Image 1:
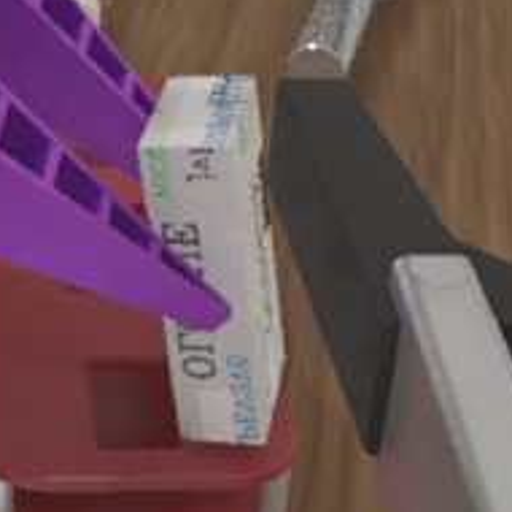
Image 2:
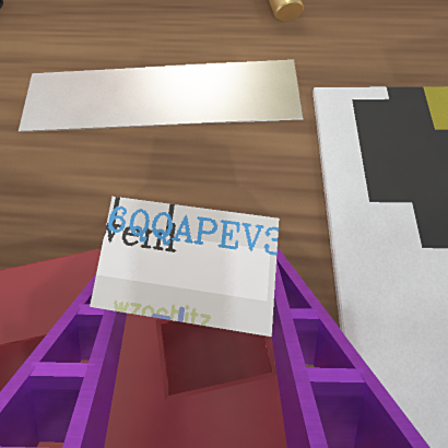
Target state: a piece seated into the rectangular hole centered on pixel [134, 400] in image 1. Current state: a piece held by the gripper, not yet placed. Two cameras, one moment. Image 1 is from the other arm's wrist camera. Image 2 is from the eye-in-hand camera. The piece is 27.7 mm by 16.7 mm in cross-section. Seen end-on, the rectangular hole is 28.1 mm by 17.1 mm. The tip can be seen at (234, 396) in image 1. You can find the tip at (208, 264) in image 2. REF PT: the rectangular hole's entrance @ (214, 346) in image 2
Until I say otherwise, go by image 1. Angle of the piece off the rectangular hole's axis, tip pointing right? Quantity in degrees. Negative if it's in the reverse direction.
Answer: +11
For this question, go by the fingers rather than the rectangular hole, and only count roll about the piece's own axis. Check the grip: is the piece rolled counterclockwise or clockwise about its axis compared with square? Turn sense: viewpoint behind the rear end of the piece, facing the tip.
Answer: Clockwise
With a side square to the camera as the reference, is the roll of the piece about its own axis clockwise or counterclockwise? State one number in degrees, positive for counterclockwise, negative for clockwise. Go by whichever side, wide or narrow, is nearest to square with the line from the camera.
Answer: -14
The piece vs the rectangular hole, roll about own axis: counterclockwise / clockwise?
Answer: Clockwise
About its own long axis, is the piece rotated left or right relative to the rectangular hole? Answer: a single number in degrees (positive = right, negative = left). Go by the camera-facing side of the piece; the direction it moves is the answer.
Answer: -19
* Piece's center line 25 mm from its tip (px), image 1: (221, 297)
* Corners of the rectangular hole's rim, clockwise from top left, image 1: (88, 358), (165, 358), (184, 445), (99, 446)
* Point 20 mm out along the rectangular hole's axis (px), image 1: (139, 322)
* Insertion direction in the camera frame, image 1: [0.00, 0.88, 0.48]
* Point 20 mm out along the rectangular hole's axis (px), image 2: (209, 342)
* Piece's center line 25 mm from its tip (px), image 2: (203, 263)
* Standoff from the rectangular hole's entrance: 3 mm
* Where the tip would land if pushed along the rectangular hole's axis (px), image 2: (209, 266)
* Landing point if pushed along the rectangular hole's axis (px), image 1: (233, 407)
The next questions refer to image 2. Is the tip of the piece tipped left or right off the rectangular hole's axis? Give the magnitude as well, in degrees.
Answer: 0°
